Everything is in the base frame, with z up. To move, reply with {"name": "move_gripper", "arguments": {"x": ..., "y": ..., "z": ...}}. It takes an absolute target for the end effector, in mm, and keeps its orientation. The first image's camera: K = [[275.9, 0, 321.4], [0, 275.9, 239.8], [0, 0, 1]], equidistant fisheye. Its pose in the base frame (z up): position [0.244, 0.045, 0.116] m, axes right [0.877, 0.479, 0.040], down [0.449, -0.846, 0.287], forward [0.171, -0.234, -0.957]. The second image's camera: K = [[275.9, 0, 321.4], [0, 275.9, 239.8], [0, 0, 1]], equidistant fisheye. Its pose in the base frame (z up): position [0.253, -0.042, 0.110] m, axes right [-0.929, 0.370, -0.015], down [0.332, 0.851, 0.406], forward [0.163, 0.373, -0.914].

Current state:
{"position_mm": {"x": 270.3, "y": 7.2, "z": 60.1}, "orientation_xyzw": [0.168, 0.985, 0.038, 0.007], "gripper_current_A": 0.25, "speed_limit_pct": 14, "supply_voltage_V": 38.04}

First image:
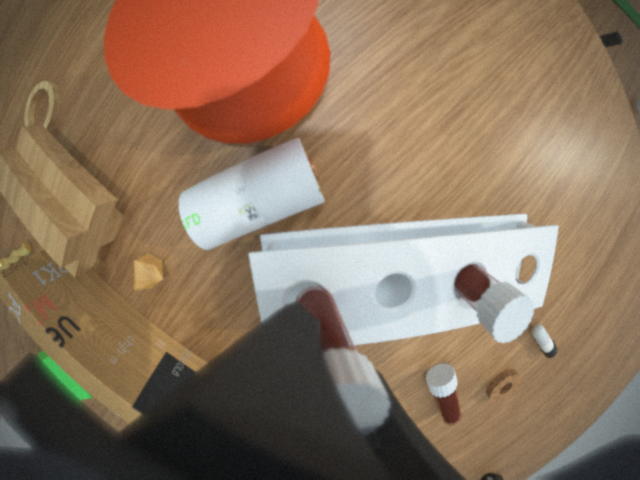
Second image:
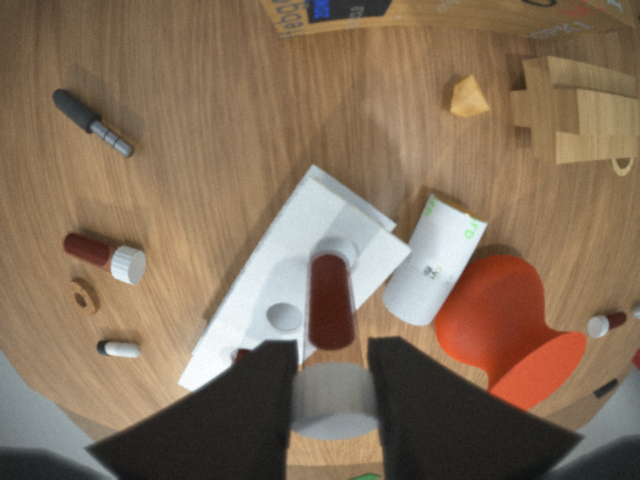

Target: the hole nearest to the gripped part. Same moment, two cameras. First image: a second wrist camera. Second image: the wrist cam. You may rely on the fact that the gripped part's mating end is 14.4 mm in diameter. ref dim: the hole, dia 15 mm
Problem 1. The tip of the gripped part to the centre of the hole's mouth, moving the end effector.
{"name": "move_gripper", "arguments": {"x": 267.5, "y": 5.9, "z": 59.1}}
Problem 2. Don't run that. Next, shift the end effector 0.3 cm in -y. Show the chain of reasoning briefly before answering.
Now at {"x": 270.3, "y": 7.2, "z": 60.1}
Move by {"x": 0.0, "y": -3.0, "z": 0.0}
x: 270.3 + 0.0 = 270.3
y: 7.2 - 3.0 = 4.2
z: 60.1 + 0.0 = 60.1
=> {"name": "move_gripper", "arguments": {"x": 270.3, "y": 4.2, "z": 60.1}}
